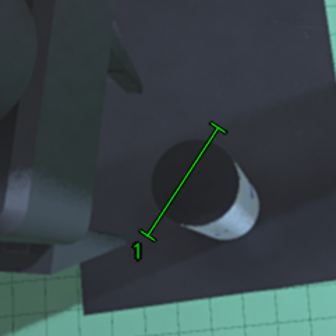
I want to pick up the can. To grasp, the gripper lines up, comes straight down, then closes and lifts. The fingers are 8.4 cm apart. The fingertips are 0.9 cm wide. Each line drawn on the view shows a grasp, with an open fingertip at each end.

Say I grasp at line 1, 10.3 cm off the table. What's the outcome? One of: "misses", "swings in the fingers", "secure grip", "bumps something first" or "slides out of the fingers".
secure grip
